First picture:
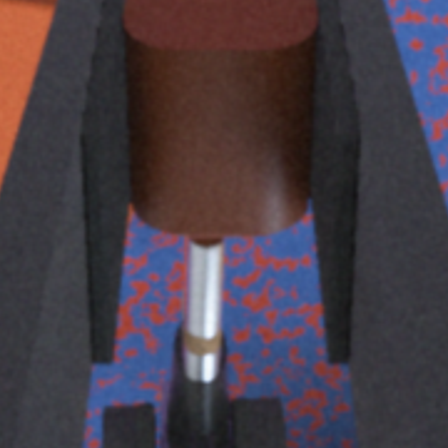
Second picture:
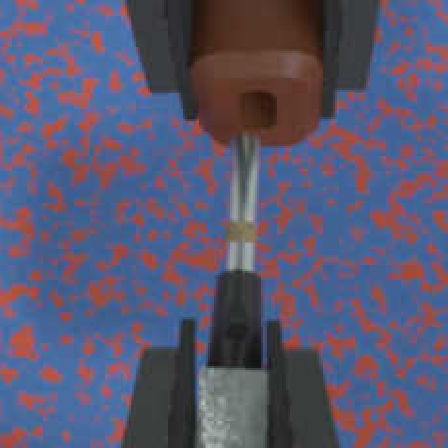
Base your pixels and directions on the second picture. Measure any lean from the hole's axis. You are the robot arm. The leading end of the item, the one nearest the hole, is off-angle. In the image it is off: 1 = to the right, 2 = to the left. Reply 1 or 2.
1

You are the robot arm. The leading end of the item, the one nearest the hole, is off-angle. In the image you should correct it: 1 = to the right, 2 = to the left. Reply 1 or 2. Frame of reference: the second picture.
2

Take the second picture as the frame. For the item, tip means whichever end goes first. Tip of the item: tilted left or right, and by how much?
Right by 2°

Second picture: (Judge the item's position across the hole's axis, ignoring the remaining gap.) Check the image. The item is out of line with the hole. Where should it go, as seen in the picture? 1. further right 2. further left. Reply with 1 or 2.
1
